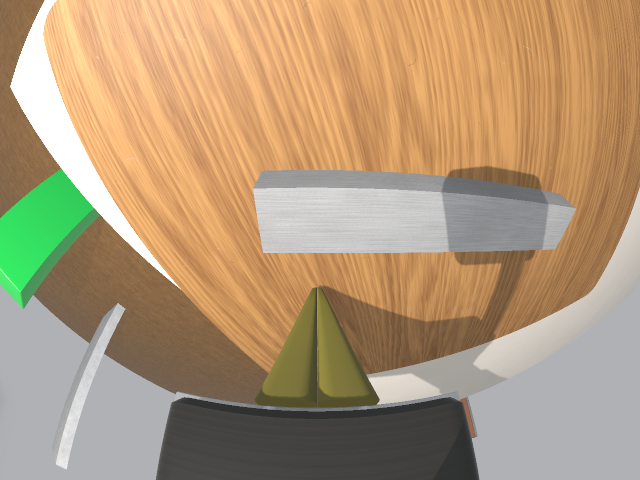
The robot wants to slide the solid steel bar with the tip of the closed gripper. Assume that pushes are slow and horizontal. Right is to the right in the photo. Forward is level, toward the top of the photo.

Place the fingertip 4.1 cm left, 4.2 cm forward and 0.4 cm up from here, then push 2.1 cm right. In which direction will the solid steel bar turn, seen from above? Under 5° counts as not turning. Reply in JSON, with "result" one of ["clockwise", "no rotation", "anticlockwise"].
{"result": "no rotation"}
